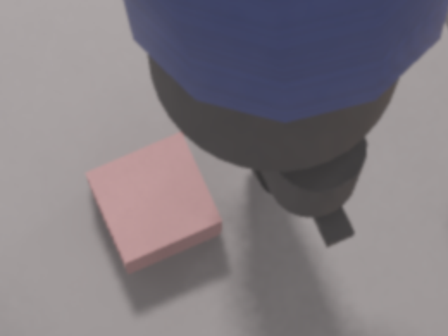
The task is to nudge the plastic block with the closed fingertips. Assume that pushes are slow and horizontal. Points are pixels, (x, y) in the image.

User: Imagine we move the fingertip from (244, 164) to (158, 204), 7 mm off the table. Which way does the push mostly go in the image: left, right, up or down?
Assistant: left

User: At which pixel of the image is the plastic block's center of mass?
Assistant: (154, 203)

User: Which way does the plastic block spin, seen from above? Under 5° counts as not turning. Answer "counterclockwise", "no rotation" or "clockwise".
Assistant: no rotation
